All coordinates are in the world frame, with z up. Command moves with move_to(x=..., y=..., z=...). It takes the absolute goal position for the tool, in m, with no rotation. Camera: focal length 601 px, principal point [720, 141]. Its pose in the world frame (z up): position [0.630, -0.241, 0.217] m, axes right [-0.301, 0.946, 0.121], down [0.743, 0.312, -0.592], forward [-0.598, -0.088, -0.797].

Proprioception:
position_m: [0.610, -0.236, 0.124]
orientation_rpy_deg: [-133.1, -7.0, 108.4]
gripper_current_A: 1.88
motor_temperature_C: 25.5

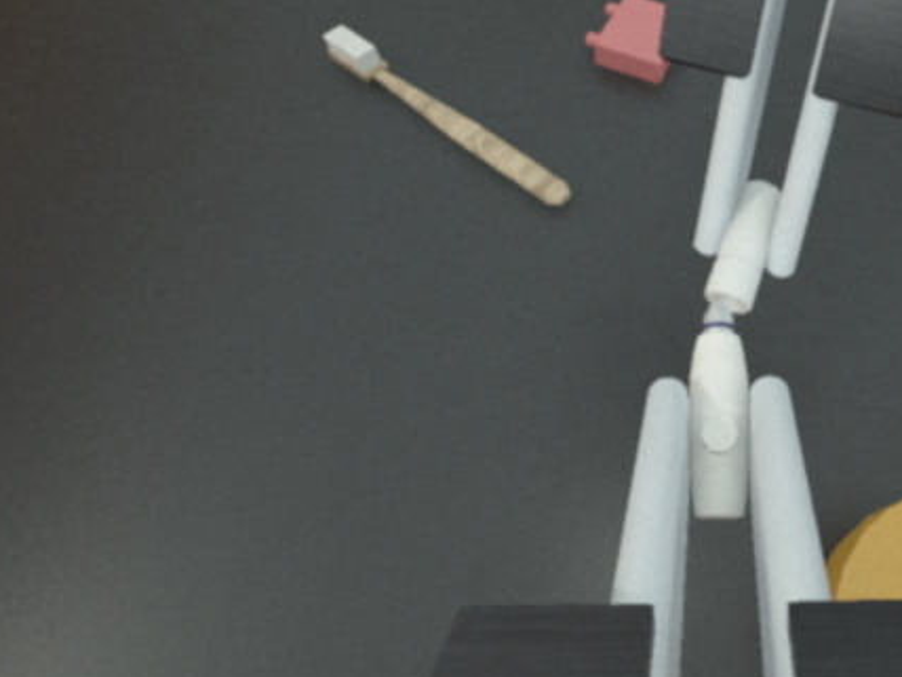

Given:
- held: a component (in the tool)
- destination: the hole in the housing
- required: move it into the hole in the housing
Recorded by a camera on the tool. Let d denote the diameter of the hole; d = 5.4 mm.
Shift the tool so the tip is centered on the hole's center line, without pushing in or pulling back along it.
move_to(x=0.610, y=-0.235, z=0.116)
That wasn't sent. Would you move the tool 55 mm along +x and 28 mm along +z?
move_to(x=0.665, y=-0.236, z=0.152)
